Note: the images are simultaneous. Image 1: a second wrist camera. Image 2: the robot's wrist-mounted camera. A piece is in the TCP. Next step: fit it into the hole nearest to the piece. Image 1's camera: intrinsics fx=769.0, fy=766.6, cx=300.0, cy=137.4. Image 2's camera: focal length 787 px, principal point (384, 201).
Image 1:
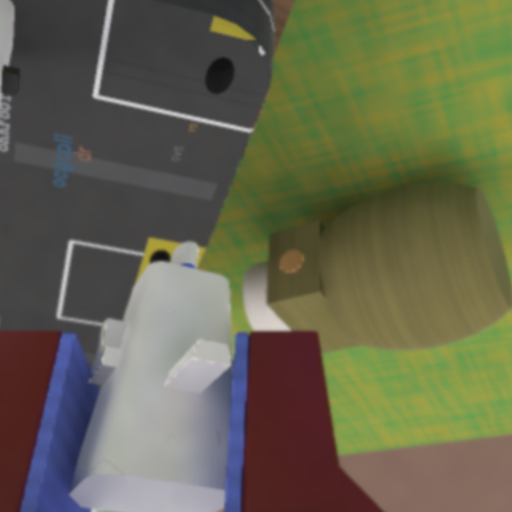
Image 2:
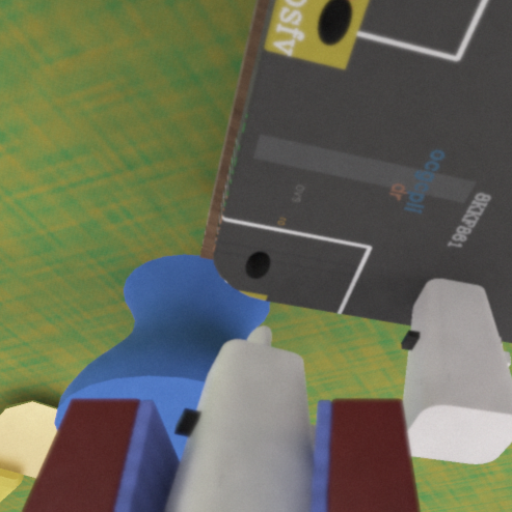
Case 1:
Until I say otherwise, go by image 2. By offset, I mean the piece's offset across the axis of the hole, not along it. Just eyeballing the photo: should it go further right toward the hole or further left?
It should go further left.

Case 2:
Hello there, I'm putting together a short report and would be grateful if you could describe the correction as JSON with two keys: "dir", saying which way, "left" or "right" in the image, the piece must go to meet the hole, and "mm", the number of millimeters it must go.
{"dir": "left", "mm": 1.5}

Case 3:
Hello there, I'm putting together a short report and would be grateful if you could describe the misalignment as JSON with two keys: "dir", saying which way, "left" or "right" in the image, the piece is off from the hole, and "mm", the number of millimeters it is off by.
{"dir": "right", "mm": 1.5}

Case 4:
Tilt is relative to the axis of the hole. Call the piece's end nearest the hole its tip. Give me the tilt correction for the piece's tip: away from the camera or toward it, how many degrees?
Toward the camera, 5°

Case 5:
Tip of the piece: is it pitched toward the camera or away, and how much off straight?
Away, 5°

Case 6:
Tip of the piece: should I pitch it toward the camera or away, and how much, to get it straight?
Toward, 5°

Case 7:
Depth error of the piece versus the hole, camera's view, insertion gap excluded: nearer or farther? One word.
nearer

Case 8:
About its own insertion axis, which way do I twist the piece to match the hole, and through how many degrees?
Counterclockwise, through 8 degrees.

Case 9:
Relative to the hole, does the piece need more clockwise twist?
No.

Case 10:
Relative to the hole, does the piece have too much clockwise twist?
Yes.

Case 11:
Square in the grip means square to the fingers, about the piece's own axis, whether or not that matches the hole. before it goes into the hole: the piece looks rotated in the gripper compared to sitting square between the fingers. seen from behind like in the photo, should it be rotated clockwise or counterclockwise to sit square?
counterclockwise

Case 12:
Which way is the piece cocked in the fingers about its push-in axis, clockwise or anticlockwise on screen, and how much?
clockwise, 25°
